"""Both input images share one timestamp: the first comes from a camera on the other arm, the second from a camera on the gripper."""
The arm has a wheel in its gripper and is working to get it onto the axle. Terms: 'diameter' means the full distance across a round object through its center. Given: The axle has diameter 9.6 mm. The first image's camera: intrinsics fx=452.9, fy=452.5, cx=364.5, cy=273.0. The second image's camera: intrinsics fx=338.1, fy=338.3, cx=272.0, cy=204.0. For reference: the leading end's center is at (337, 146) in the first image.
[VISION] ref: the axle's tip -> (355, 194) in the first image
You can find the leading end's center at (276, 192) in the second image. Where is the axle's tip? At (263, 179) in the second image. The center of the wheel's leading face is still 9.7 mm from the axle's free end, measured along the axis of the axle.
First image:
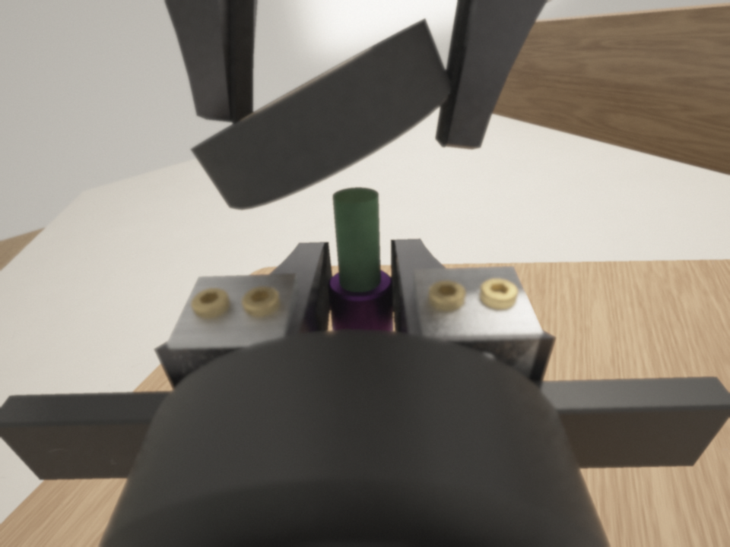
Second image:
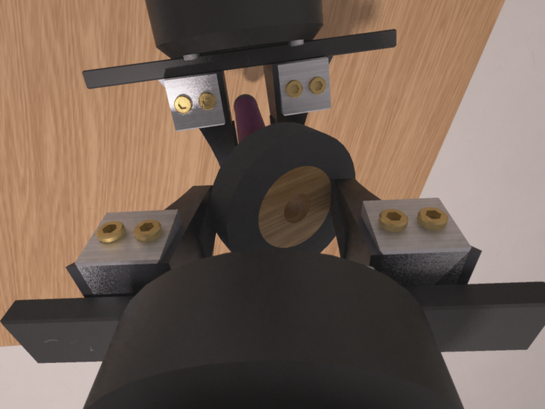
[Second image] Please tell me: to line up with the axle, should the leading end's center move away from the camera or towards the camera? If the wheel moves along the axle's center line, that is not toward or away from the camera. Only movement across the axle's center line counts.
Towards

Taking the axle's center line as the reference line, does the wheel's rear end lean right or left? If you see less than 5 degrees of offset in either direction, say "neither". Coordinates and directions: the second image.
Right

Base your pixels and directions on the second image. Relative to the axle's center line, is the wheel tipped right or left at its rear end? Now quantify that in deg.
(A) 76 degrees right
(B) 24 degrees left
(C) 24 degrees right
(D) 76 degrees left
C

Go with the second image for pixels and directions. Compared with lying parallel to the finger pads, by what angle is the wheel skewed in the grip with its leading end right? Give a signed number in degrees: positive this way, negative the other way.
-32
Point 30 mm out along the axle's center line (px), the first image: (346, 27)
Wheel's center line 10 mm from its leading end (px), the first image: (311, 97)
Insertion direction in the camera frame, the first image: [0.04, 0.87, 0.50]
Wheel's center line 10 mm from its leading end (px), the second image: (292, 205)
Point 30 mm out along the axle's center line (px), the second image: (274, 224)
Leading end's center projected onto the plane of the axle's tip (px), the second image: (272, 180)
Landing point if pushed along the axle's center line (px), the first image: (340, 193)
